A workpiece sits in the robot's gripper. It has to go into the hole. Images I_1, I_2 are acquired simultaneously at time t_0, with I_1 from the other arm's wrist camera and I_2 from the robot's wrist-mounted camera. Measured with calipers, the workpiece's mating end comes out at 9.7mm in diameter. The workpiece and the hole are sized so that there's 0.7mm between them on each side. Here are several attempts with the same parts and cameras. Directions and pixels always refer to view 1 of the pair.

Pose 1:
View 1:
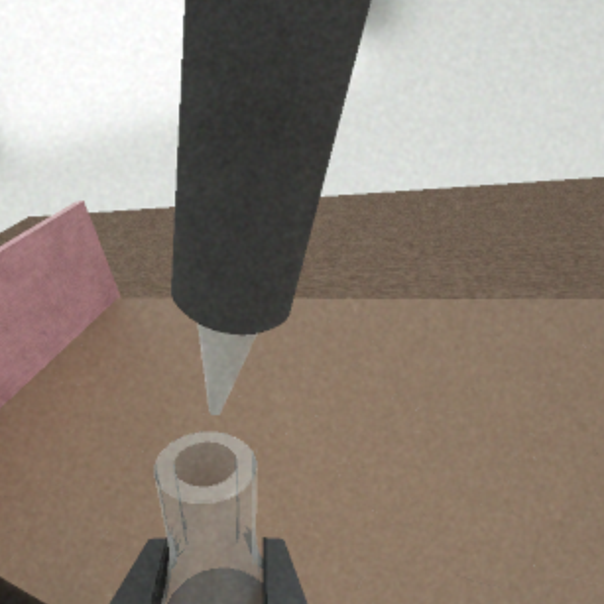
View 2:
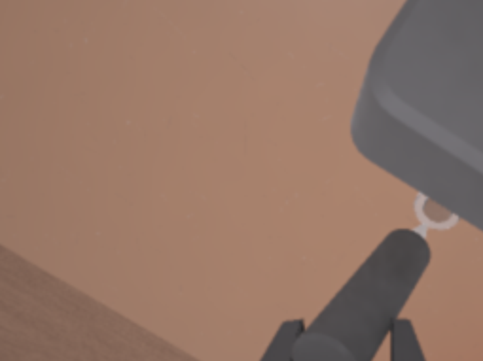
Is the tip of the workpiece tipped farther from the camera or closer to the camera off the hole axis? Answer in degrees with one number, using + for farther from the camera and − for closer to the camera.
6.9

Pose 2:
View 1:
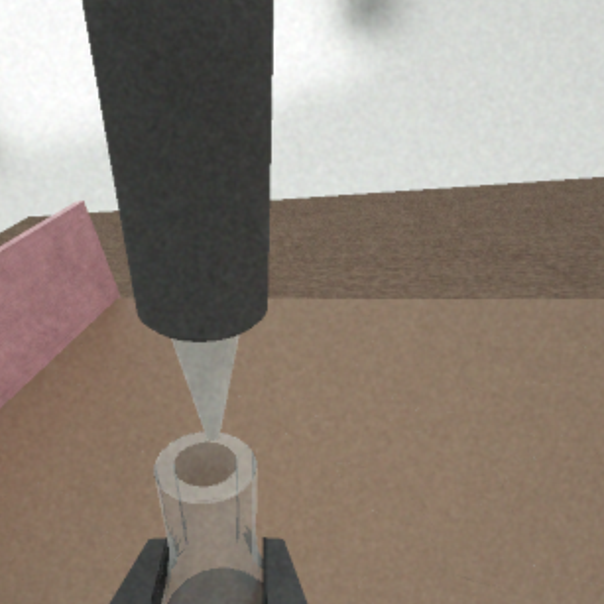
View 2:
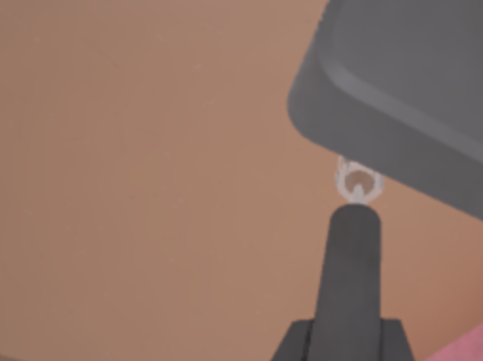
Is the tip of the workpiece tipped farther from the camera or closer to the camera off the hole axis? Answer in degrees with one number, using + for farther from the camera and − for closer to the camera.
0.0

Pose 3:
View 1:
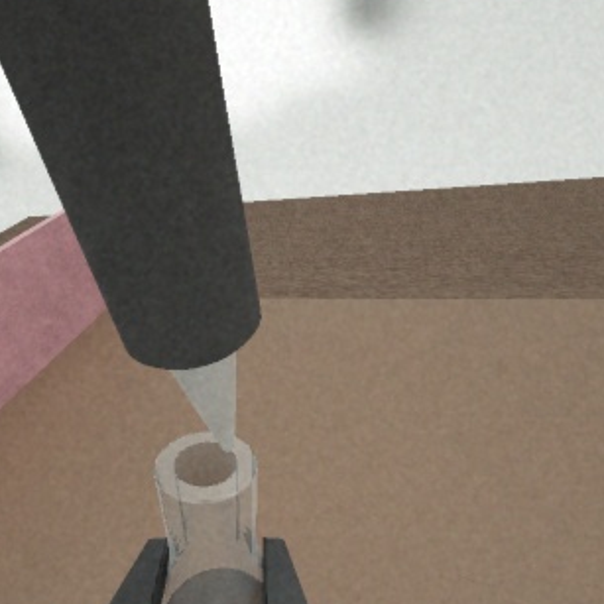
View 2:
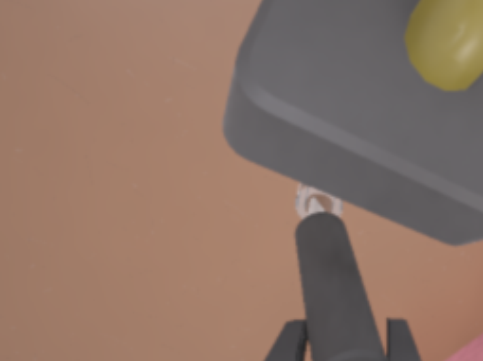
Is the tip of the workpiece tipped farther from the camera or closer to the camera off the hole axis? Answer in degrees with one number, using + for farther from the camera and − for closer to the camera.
4.6

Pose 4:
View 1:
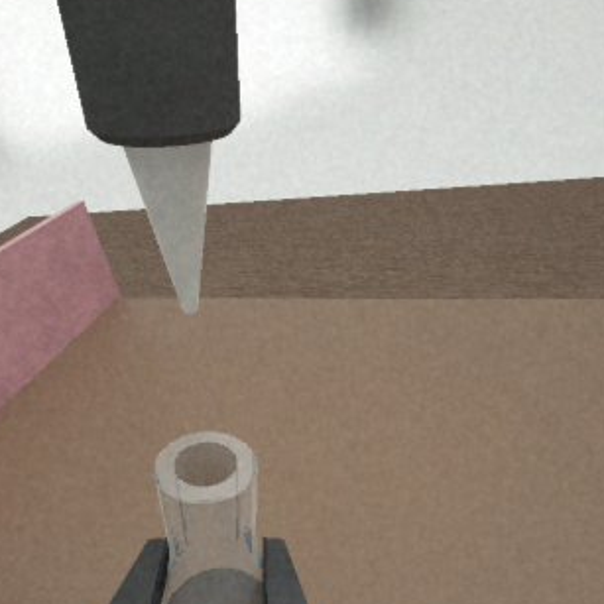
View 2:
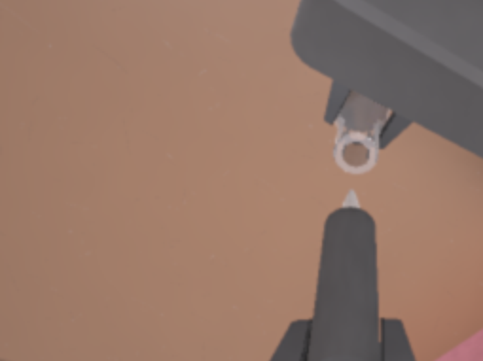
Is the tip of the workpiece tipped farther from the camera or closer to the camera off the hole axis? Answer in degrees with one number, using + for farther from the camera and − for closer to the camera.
0.7
